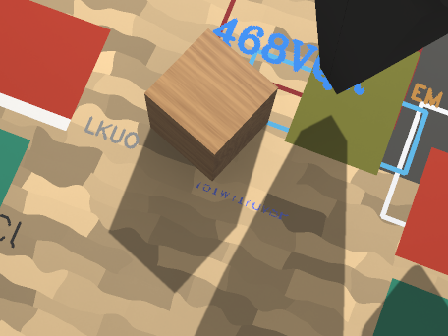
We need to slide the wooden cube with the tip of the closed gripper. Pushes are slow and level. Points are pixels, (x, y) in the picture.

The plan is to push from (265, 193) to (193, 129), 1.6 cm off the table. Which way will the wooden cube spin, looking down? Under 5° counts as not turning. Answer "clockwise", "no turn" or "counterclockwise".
clockwise
